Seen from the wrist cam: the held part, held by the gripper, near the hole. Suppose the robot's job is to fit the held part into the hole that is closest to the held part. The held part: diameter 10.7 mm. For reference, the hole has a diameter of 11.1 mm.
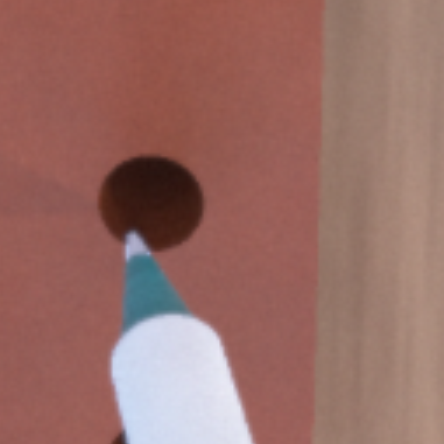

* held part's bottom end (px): [132, 237]
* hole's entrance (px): [151, 203]
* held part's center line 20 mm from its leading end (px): [162, 344]
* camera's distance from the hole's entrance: 22.9 cm
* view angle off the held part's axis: 32°
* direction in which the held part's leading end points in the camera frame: [-0.23, -0.56, 0.79]
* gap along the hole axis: 4.5 mm
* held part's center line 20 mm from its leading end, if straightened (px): [122, 328]
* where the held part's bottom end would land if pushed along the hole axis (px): [134, 218]
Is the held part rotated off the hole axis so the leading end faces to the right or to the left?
left
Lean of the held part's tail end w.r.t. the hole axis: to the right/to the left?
right
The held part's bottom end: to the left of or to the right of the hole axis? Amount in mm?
left, 1.6 mm
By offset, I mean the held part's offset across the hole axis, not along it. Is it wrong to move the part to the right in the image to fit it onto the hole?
No
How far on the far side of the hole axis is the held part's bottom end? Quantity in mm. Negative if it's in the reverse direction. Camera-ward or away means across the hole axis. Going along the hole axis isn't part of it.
1.9
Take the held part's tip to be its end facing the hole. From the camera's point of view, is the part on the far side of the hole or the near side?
The far side
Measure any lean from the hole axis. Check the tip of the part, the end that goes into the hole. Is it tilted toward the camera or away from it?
Toward the camera
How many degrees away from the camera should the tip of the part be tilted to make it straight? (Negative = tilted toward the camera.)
4°
